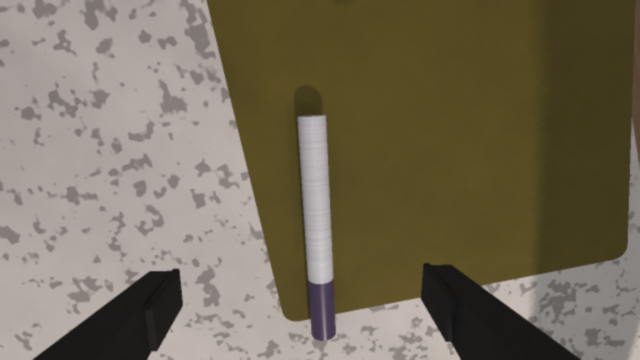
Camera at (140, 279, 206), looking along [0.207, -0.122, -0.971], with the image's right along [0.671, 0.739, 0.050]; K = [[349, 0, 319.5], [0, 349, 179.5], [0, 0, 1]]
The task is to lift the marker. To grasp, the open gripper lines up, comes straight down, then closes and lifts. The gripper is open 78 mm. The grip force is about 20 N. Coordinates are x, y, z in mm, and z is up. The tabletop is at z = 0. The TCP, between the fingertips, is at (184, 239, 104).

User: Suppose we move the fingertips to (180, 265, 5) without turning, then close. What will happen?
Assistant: It's held firmly, and lifts cleanly.
